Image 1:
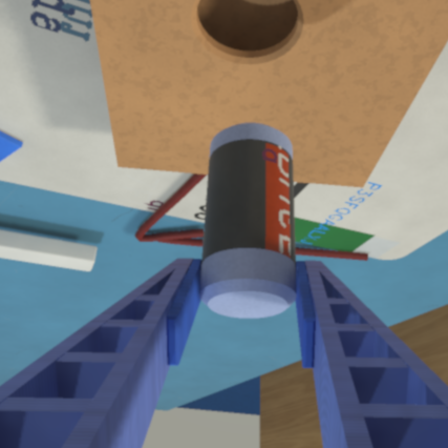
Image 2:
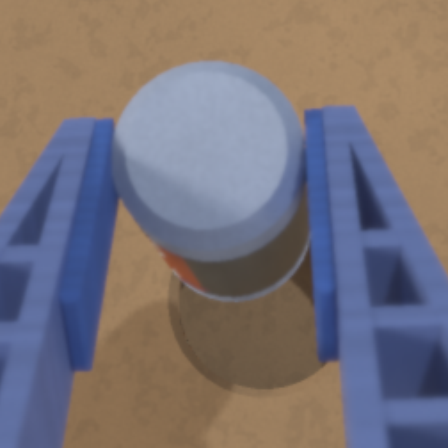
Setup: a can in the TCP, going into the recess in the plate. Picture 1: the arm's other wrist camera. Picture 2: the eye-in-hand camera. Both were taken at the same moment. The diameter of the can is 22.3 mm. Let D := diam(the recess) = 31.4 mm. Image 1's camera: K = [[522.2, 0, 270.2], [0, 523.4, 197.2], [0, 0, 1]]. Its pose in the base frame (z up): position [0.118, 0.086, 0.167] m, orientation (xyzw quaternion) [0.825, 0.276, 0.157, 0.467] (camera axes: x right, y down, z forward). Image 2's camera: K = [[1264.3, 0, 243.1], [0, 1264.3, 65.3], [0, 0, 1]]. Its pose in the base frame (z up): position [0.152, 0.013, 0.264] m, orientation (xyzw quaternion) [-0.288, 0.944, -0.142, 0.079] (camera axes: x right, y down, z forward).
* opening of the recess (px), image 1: (247, 23)
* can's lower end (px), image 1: (251, 143)
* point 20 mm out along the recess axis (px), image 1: (246, 71)
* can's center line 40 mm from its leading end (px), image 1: (248, 281)
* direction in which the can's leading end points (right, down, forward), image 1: [0.00, -0.86, 0.51]
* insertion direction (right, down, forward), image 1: [0.00, -0.86, 0.51]
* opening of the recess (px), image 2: (264, 297)
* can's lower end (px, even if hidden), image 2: (235, 227)
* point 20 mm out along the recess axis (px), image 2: (258, 280)
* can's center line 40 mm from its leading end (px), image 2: (210, 161)
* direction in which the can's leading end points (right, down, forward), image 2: [0.07, 0.31, 0.95]
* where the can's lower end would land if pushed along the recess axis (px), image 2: (253, 273)
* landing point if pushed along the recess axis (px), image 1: (253, 34)
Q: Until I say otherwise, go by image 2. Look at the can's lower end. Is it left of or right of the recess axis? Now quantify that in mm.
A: left, 2.0 mm
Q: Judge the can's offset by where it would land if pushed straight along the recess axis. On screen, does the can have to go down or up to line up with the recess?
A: Down
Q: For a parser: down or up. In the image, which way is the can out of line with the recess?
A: up
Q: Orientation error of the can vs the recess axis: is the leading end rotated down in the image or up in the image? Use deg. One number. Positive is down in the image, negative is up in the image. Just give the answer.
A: 0
